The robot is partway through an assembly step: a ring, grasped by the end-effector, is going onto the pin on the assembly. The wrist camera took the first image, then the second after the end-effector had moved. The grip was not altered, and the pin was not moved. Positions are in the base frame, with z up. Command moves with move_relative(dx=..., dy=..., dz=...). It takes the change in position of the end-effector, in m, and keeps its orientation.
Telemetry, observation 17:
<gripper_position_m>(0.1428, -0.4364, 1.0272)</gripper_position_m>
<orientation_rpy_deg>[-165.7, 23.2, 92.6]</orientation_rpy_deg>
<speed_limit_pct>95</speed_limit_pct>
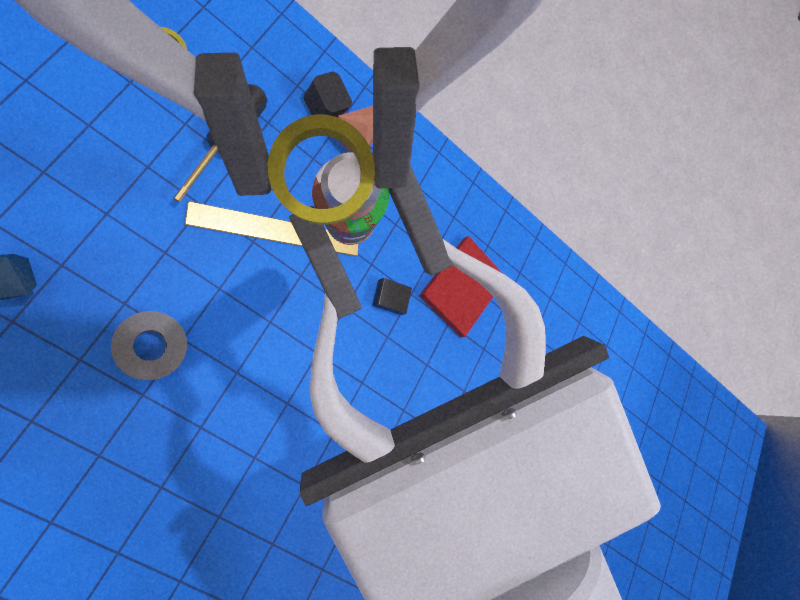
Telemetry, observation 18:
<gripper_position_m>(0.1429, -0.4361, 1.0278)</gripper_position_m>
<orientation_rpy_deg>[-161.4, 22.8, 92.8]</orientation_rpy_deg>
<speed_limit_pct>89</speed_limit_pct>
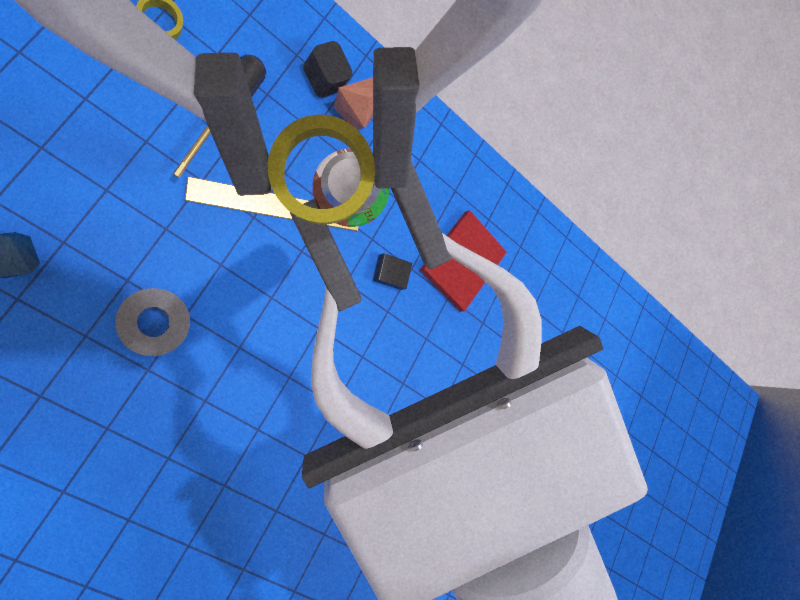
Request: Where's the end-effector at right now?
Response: (0.1429, -0.4361, 1.0278)

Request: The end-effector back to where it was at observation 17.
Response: move_relative(dx=-0.0001, dy=-0.0003, dz=-0.0006)

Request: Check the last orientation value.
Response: [-161.4, 22.8, 92.8]
